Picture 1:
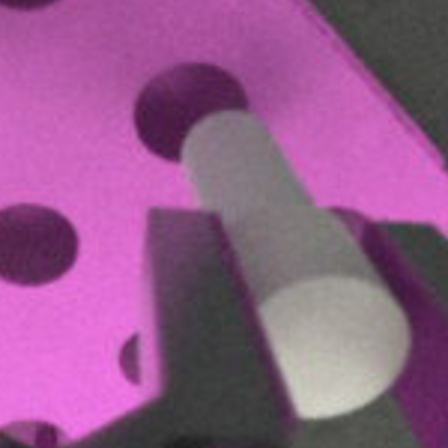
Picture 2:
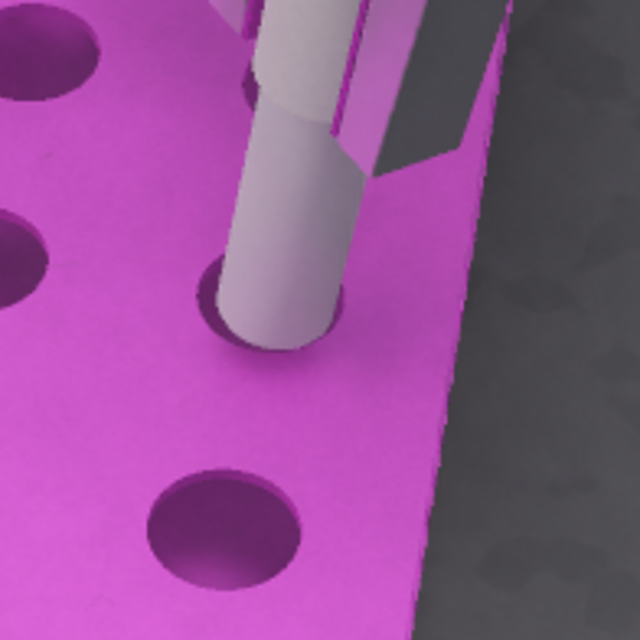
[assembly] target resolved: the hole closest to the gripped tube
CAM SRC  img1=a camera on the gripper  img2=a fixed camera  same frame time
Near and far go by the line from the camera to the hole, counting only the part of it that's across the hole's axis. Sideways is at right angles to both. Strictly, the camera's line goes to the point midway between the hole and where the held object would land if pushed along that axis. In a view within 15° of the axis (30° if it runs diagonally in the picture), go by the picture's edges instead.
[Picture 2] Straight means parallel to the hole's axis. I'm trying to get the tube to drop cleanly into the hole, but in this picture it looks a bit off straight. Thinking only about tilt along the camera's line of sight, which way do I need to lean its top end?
Toward the camera
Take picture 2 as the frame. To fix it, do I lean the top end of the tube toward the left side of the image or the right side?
Left side
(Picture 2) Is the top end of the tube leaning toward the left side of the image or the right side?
Right side
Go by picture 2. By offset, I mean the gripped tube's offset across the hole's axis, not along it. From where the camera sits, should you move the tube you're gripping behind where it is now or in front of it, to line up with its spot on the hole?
Behind
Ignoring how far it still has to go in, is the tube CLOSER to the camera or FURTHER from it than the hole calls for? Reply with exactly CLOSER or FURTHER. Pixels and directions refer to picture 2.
CLOSER
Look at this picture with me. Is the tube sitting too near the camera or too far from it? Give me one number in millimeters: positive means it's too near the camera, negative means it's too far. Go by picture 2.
+5.6 mm
